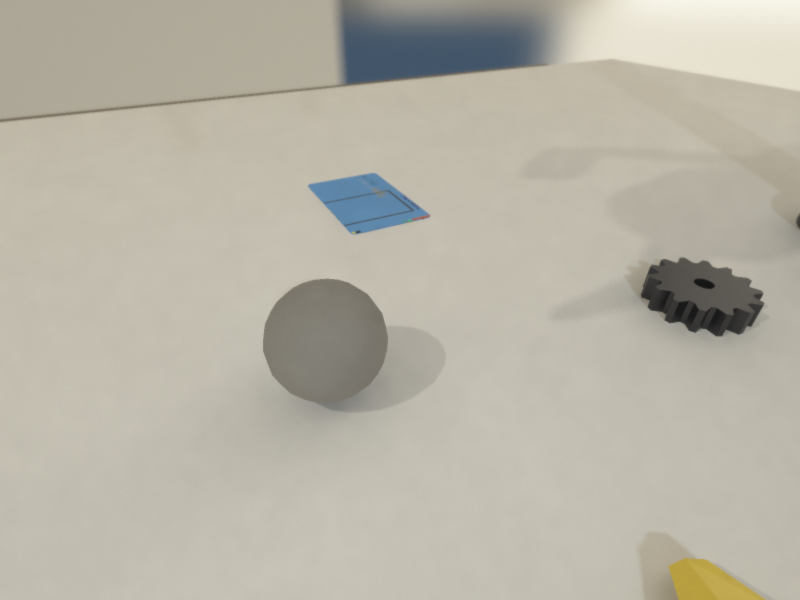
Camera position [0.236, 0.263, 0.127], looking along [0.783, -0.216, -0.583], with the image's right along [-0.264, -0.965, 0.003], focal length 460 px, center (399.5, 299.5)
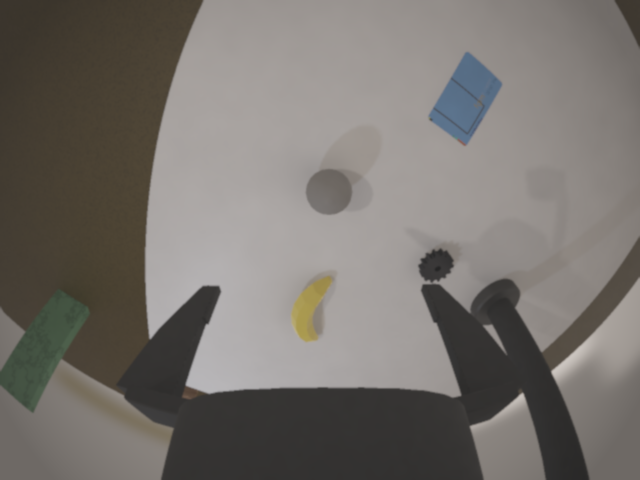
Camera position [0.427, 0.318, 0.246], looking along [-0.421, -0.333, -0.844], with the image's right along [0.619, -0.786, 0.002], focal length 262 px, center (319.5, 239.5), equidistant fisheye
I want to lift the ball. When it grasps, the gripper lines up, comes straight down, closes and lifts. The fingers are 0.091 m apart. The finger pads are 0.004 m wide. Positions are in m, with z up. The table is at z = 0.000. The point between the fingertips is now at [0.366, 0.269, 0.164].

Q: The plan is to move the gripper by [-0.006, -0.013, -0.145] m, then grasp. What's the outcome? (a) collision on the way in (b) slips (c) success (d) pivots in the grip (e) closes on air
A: c

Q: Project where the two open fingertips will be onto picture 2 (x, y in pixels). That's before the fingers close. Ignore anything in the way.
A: [278, 191] and [375, 191]

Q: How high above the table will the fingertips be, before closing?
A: 0.019 m

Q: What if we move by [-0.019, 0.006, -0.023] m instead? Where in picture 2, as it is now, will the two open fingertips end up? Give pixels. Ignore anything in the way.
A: [209, 273] and [374, 274]

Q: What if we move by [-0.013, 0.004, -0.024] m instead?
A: [216, 268] and [384, 268]

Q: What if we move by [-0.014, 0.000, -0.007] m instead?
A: [213, 295] and [395, 295]

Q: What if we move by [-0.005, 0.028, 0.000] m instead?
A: [164, 262] and [371, 264]
